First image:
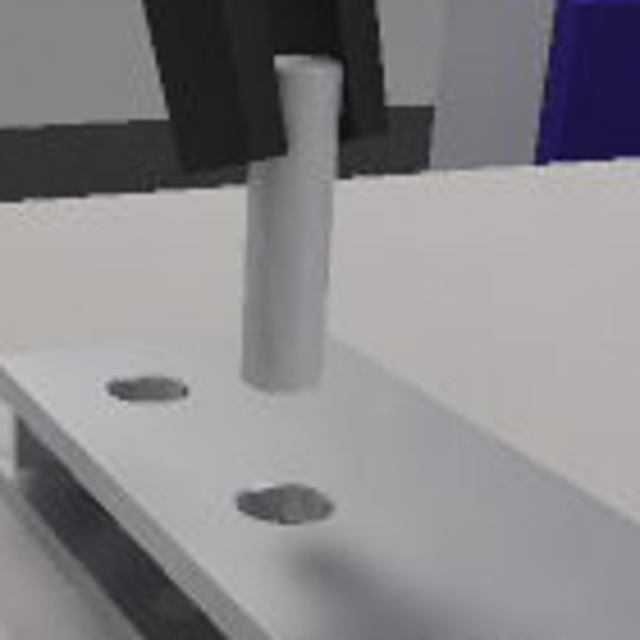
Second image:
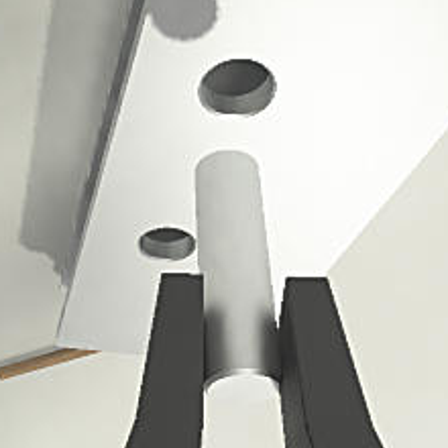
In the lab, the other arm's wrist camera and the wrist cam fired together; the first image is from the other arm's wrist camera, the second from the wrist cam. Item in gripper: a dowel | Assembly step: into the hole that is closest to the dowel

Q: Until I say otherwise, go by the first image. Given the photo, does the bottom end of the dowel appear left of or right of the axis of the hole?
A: left

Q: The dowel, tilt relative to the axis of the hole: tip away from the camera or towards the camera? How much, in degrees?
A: towards, 1°

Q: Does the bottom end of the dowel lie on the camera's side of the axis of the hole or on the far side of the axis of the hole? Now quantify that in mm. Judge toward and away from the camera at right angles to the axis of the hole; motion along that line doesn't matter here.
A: camera's side, 3.1 mm

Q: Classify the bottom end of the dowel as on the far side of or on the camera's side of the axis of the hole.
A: camera's side

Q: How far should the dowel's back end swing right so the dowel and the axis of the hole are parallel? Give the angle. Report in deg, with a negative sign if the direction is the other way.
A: 1

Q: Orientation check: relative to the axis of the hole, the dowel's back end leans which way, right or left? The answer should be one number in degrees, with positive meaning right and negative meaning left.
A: -1
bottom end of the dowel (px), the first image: (281, 382)
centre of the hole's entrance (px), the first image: (284, 503)
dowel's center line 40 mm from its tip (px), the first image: (294, 121)
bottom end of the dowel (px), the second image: (226, 169)
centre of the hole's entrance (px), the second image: (237, 90)
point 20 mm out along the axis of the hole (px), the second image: (243, 159)
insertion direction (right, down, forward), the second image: [-0.02, -0.85, 0.53]
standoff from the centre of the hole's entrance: 22.0 mm
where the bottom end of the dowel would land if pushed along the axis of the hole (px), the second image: (220, 93)
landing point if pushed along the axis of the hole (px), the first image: (272, 509)
